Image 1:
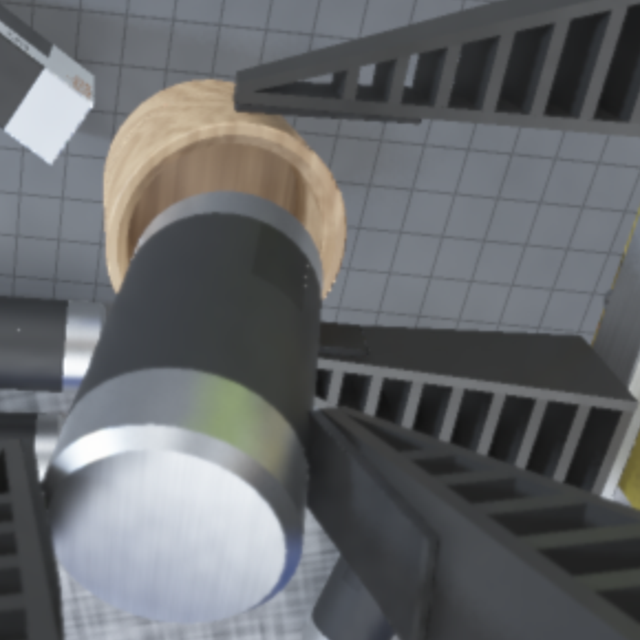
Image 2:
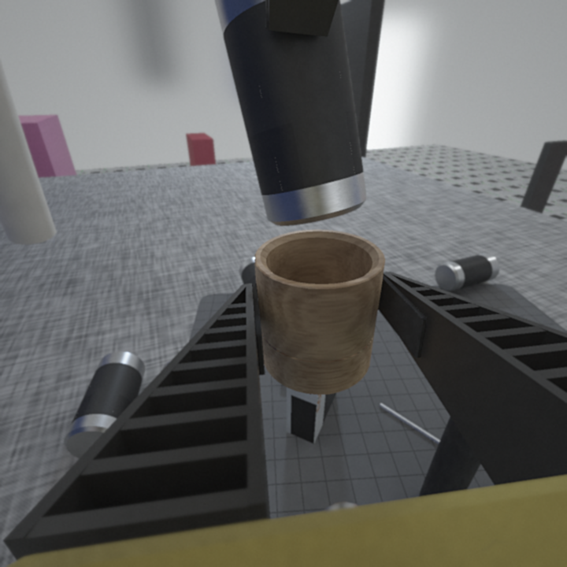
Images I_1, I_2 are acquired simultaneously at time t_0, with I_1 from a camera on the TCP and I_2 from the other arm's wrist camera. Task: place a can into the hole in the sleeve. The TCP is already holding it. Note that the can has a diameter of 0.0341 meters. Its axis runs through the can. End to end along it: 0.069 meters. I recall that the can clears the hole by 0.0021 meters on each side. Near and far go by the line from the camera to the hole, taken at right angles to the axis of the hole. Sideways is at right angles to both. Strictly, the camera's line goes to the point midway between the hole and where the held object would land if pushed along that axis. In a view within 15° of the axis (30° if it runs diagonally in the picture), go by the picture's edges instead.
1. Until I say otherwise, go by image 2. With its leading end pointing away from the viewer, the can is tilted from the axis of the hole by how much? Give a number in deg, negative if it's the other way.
-10

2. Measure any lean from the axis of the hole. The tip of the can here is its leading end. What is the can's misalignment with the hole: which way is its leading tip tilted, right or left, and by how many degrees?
Right, 12 degrees

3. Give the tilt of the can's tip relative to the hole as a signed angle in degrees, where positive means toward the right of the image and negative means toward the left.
+12°
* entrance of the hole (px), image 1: x=225, y=246
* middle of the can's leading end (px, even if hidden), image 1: x=226, y=275
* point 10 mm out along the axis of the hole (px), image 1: x=232, y=264
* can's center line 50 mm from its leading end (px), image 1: x=185, y=448
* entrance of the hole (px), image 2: x=318, y=253
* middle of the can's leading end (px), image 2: x=317, y=213
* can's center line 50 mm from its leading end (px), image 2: x=285, y=45
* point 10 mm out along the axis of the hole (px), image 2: x=319, y=227
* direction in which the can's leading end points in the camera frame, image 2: [0.22, 0.92, 0.33]
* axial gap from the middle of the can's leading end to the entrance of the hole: 15 mm
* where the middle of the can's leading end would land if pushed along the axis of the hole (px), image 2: x=316, y=251
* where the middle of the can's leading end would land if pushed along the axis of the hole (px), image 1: x=216, y=249

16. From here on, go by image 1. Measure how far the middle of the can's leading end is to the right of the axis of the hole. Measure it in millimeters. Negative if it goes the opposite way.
-2

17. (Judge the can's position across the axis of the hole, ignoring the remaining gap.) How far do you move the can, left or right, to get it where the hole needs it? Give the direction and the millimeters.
2 mm right
